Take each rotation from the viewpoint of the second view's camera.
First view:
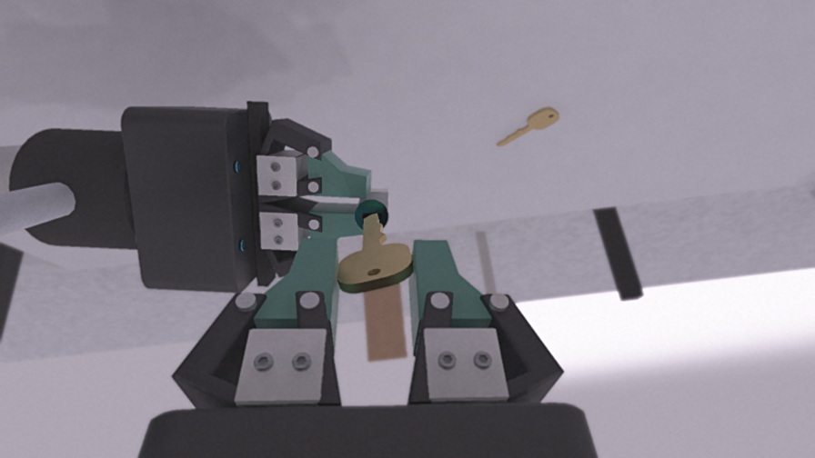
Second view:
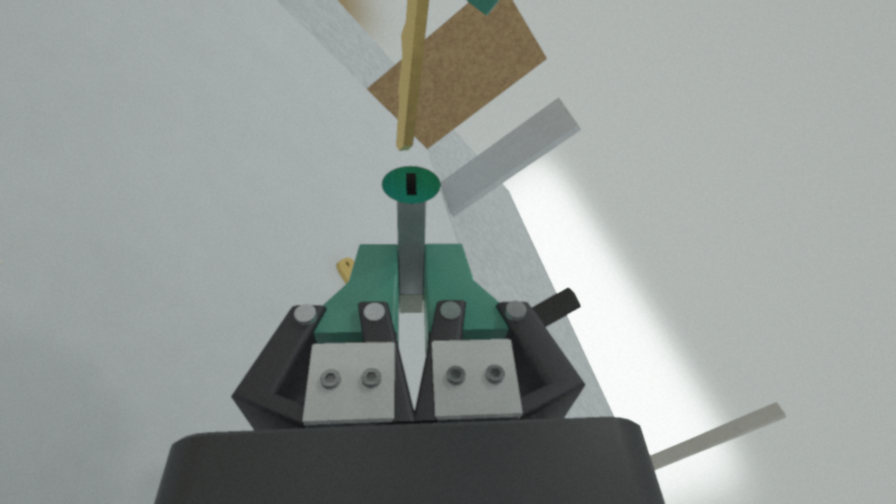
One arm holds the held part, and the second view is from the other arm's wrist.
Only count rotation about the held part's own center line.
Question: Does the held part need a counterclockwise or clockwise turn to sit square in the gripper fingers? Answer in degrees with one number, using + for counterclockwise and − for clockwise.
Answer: -15

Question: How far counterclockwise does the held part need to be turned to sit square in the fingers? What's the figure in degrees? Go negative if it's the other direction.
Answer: -15

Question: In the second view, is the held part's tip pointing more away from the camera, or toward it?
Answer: away
